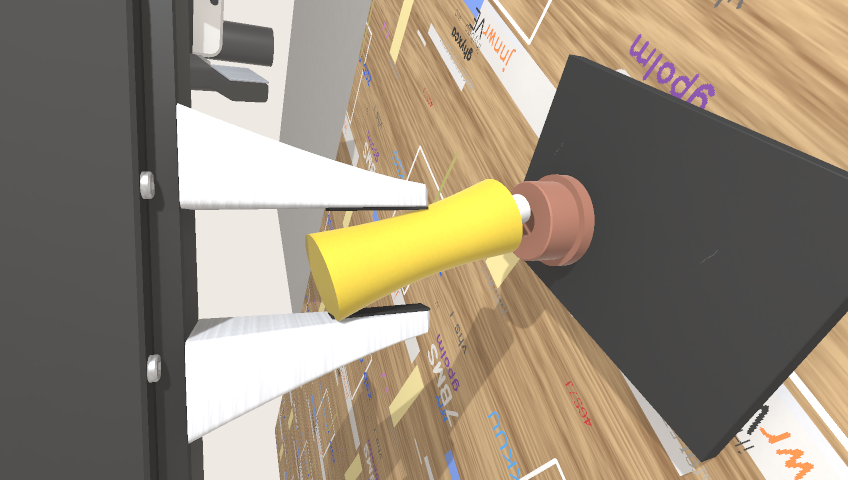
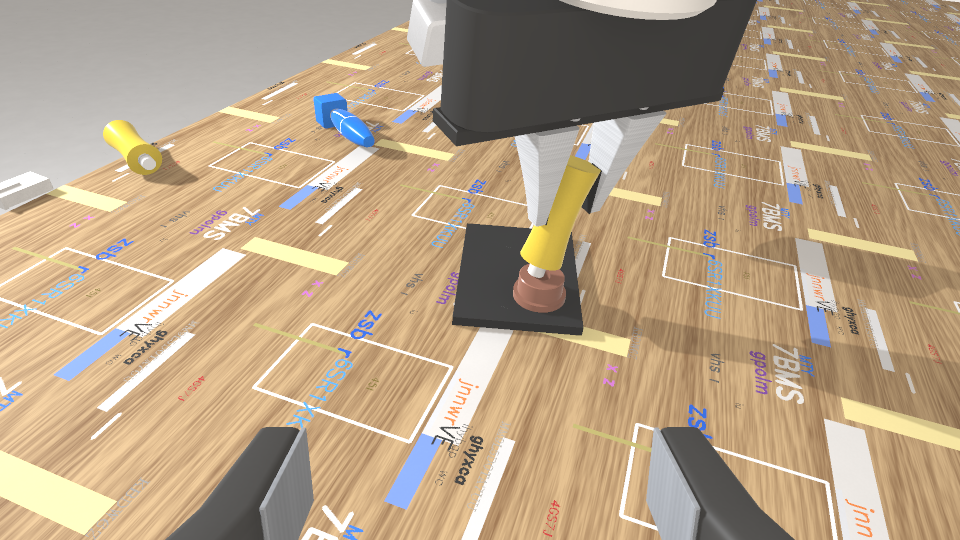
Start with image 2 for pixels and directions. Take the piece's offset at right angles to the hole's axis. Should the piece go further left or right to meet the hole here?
right

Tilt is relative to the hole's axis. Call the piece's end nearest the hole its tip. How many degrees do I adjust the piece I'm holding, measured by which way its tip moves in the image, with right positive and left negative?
12°

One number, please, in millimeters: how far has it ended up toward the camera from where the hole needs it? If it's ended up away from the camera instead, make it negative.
+1.8 mm

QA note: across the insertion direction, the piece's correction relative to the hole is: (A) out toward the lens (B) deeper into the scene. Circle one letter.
B

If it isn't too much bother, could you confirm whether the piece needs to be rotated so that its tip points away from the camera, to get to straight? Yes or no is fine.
Yes

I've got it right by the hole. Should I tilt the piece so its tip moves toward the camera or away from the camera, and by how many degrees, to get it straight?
Tip away from the camera, 10°

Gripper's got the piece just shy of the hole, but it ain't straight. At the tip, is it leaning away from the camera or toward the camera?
Toward
